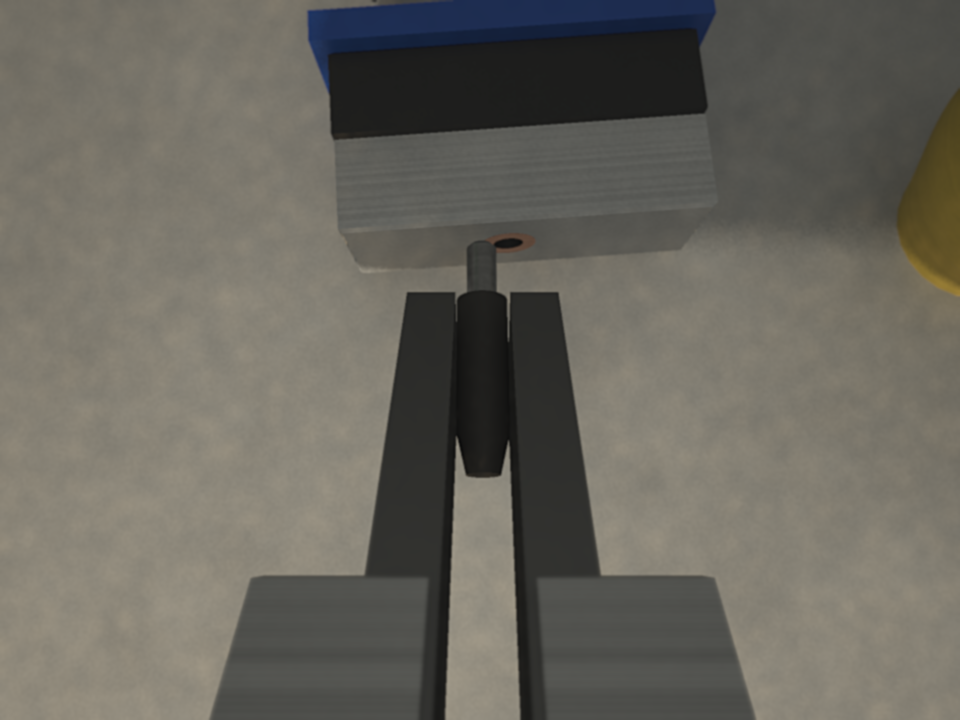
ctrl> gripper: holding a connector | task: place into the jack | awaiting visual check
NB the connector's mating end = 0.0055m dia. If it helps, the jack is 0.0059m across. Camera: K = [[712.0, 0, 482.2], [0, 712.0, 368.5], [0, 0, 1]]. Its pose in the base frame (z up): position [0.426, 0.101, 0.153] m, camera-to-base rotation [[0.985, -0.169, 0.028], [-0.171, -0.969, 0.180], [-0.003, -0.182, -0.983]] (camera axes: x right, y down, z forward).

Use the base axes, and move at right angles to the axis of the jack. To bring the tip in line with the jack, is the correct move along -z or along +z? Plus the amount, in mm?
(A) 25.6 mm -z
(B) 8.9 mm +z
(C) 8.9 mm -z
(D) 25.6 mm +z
C
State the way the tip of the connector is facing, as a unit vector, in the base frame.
[0.16, 0.98, -0.12]
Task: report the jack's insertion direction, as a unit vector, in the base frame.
[0.10, 1.00, 0.00]
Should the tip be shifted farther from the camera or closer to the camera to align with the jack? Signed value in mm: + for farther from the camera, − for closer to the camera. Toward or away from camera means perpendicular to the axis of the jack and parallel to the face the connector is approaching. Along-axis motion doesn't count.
+9.1
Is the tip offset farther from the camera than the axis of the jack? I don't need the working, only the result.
no
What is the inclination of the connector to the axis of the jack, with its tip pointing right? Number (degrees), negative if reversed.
+3
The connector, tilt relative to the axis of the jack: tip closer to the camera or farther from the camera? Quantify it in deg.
farther, 7 degrees
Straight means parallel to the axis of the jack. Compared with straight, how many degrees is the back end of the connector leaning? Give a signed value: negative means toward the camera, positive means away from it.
-7°
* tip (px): x=481, y=245
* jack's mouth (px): x=508, y=243
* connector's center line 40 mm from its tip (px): x=483, y=460
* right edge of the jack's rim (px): x=523, y=242
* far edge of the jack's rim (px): x=508, y=248
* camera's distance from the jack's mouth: 14.3 cm
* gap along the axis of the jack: 3.3 mm
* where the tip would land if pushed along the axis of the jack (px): x=480, y=228
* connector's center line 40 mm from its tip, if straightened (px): x=498, y=463
